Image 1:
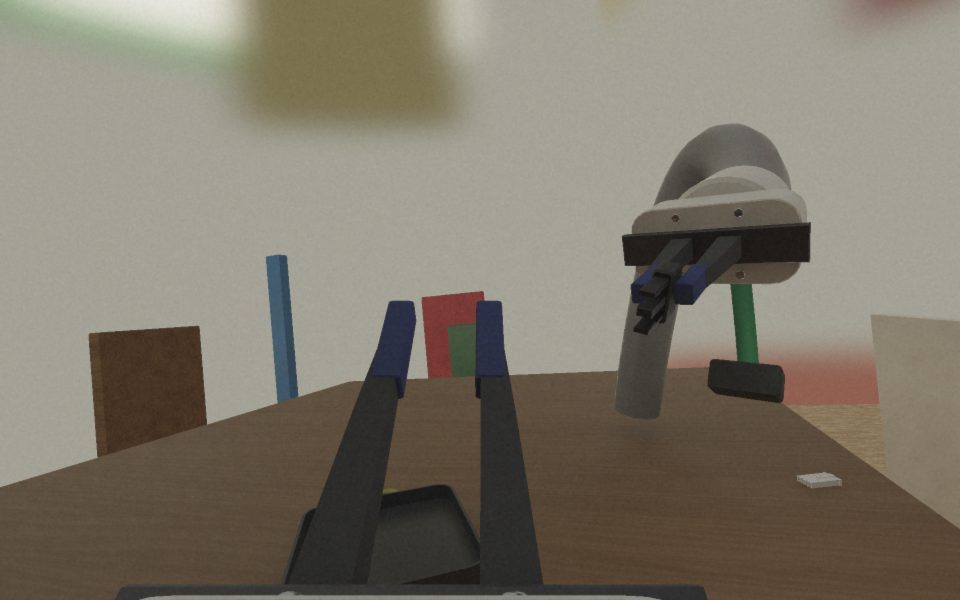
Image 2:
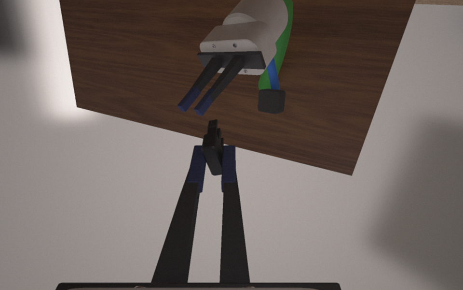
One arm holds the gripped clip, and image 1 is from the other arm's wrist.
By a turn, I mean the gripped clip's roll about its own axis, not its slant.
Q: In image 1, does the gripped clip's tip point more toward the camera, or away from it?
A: toward
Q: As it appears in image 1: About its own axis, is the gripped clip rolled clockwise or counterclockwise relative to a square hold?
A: clockwise
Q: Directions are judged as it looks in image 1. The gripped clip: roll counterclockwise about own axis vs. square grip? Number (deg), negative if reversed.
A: -14
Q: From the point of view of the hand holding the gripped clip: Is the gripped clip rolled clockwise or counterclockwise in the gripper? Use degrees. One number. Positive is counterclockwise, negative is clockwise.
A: 14
